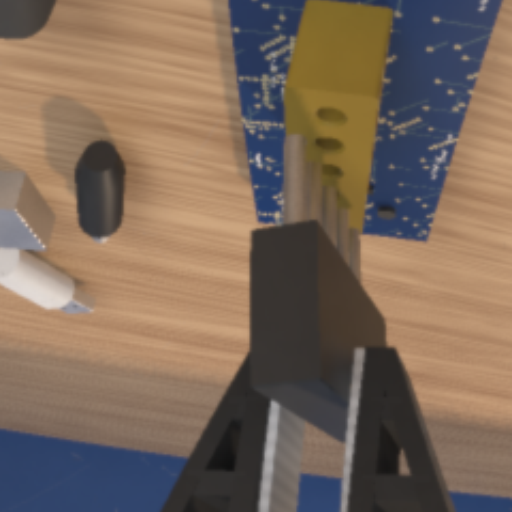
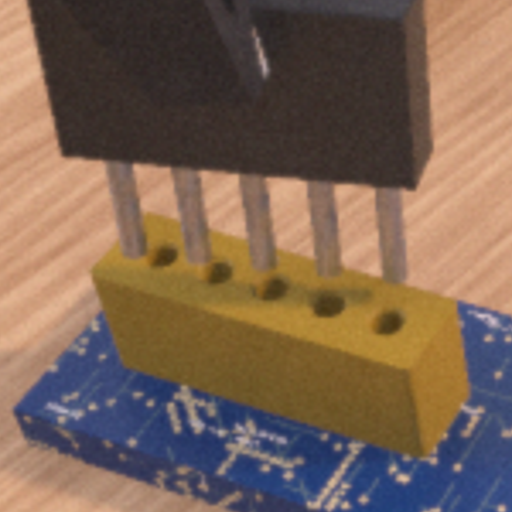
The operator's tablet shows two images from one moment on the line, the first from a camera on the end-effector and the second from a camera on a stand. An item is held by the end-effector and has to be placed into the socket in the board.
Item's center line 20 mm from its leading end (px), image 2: [244, 115]
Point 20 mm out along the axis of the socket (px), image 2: [237, 155]
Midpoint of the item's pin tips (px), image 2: [264, 264]
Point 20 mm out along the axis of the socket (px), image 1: [309, 289]
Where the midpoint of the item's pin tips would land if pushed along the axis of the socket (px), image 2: [270, 285]
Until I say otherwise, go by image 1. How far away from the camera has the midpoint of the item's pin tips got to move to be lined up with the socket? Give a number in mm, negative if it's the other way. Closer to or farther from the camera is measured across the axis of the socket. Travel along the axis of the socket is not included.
0.2
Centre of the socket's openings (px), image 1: [327, 171]
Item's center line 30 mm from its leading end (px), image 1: [330, 377]
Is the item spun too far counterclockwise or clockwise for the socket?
Counterclockwise
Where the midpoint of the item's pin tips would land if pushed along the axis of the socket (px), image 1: [329, 171]
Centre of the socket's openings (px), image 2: [271, 286]
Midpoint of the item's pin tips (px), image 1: [325, 190]
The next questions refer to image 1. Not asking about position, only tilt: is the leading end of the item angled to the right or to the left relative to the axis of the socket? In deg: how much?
Left, 9°
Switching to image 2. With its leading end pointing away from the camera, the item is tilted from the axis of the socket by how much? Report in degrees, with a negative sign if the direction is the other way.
-7
